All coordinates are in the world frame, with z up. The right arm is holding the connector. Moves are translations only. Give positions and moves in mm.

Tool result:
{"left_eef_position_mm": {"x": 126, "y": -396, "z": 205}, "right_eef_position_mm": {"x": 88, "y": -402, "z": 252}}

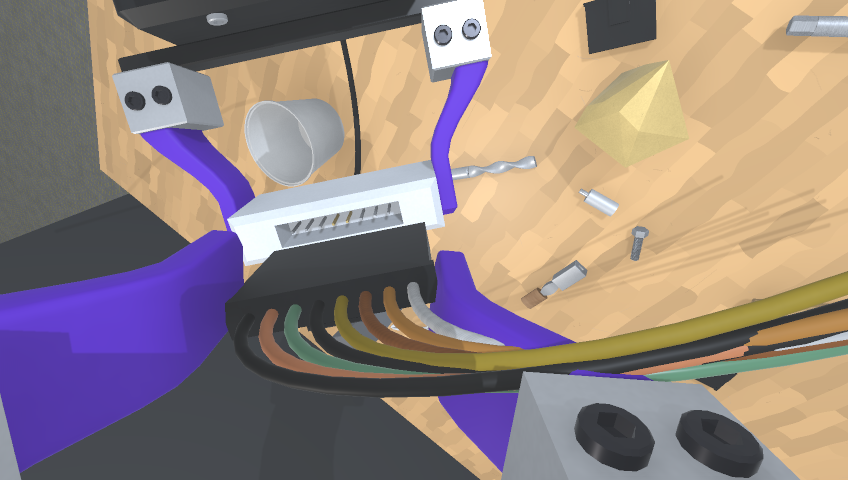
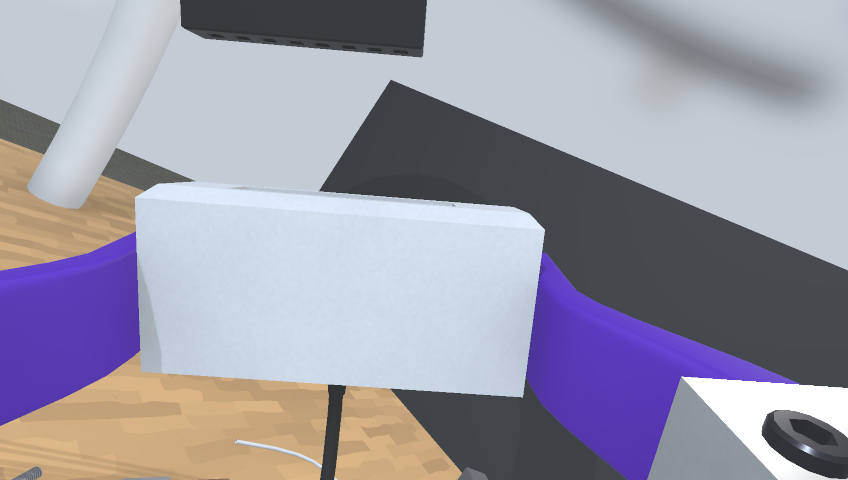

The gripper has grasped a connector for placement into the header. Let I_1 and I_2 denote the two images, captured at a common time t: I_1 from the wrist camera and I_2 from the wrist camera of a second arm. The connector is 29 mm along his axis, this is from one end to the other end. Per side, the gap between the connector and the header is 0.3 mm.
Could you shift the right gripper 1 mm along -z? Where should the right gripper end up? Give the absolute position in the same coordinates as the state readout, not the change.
{"x": 88, "y": -402, "z": 251}
